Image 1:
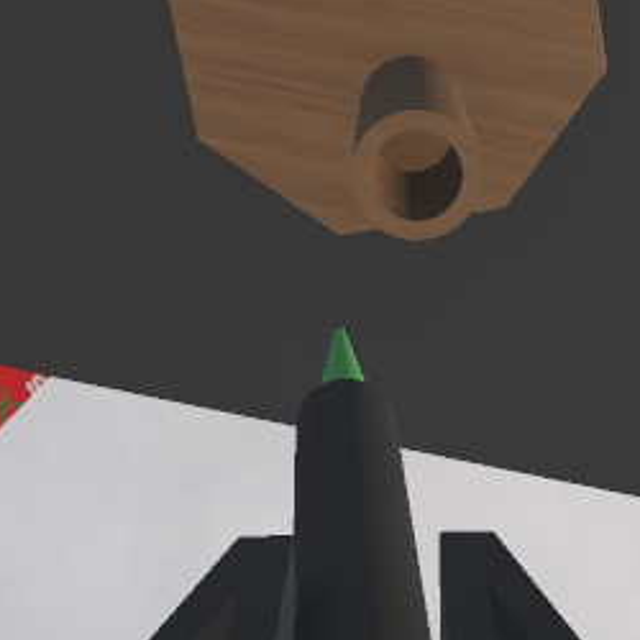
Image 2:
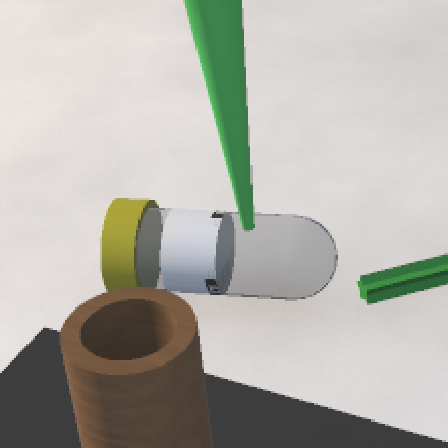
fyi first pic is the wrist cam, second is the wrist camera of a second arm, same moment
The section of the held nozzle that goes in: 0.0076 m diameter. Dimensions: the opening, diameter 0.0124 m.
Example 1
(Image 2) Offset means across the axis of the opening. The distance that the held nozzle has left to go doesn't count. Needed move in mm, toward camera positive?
16.0 mm
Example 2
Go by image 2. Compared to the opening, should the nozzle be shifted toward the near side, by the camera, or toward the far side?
Toward the near side, 16.0 mm.
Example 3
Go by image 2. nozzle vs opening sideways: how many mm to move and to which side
17.4 mm, left
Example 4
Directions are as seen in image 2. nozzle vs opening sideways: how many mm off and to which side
17.4 mm, right
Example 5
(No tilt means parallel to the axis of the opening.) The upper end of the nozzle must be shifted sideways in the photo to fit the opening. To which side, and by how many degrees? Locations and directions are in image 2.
Right, 2.8°
